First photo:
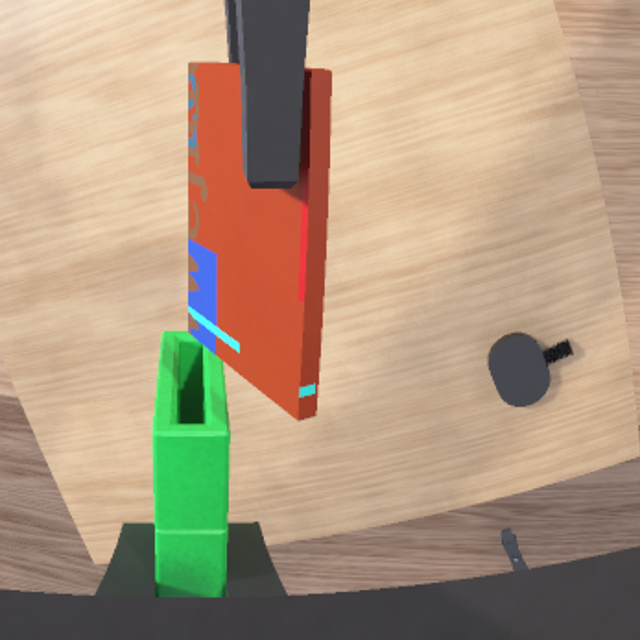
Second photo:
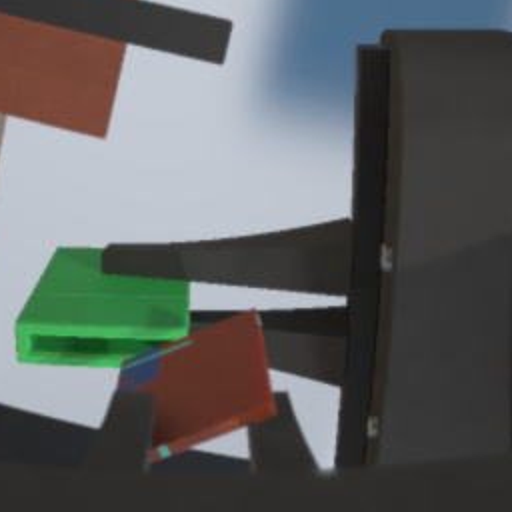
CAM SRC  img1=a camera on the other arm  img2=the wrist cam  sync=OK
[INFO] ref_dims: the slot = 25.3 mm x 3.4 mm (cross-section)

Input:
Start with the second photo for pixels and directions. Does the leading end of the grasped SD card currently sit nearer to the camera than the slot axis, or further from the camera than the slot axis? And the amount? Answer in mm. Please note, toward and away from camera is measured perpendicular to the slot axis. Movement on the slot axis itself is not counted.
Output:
8.2 mm nearer
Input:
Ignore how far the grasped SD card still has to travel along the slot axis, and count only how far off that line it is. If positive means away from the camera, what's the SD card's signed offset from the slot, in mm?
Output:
-8.2 mm
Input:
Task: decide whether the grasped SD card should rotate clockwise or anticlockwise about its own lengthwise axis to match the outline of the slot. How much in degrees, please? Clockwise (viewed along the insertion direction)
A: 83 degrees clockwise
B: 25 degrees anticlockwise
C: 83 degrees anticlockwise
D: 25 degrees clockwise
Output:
D
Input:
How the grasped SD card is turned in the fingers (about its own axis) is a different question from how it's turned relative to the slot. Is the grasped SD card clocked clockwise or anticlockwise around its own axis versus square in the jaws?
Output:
anticlockwise
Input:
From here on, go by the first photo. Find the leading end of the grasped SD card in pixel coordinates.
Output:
[244, 371]
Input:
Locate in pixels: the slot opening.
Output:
[191, 374]
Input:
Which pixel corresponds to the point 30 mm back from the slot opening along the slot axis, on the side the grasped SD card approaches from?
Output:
[190, 144]
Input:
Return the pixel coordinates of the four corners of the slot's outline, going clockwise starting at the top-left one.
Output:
[179, 336], [202, 336], [206, 421], [176, 421]
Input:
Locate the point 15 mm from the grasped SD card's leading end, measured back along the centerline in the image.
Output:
[247, 235]
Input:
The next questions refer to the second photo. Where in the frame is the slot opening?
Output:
[99, 347]
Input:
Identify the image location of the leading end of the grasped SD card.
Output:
[189, 340]
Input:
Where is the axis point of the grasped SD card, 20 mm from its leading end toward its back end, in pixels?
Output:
[188, 398]
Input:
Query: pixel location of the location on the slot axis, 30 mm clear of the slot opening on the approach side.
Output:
[74, 434]
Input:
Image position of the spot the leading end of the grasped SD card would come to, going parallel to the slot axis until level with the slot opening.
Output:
[190, 320]
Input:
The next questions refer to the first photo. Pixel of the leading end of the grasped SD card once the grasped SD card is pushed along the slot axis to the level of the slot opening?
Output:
[242, 435]
